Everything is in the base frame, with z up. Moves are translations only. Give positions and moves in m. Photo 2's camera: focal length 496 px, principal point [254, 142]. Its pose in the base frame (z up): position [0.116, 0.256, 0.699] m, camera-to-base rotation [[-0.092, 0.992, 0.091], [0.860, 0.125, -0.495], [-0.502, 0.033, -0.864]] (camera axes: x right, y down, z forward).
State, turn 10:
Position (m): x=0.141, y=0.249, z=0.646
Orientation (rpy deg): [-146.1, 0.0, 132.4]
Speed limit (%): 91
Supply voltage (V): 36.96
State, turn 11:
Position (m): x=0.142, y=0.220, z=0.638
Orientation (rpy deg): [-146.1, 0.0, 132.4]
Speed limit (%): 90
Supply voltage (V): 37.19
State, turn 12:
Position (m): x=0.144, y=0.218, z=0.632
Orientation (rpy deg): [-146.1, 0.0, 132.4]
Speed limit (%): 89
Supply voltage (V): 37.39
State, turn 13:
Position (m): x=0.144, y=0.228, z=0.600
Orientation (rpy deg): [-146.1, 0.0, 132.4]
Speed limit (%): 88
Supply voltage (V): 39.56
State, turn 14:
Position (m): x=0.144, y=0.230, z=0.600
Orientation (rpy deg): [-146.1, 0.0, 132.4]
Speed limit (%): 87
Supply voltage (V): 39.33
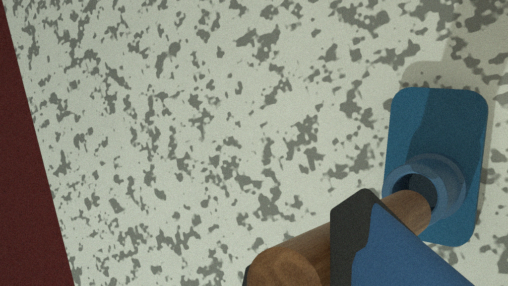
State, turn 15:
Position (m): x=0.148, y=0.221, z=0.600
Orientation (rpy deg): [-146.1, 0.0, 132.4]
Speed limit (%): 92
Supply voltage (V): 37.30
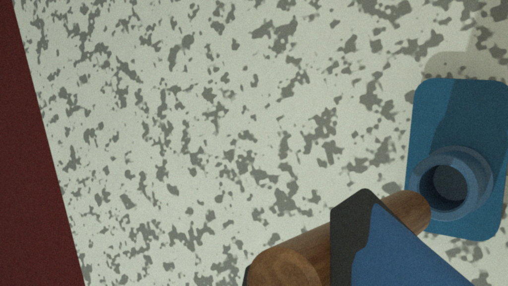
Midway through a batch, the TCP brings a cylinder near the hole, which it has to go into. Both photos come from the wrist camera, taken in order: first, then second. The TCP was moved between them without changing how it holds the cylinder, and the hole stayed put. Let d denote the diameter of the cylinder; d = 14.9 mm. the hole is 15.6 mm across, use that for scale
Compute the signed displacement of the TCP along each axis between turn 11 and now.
x=0.006, y=0.001, z=-0.038

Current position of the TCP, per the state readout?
x=0.148, y=0.221, z=0.600
